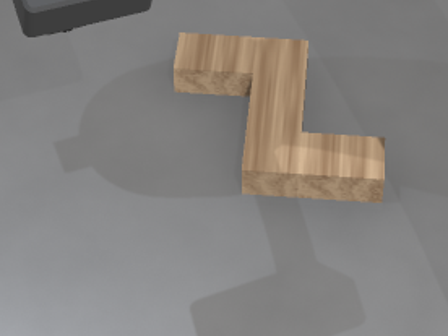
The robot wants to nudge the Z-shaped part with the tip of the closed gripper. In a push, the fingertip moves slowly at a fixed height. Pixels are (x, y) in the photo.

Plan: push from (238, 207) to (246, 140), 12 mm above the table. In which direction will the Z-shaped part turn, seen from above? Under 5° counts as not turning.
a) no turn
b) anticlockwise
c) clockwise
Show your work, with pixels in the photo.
In the photo, it goes mostly up.
The center of mass is at (276, 114).
The push's line passes left of the center of mass.
Pushing up, left of the center of mass, turns it clockwise.
Answer: c
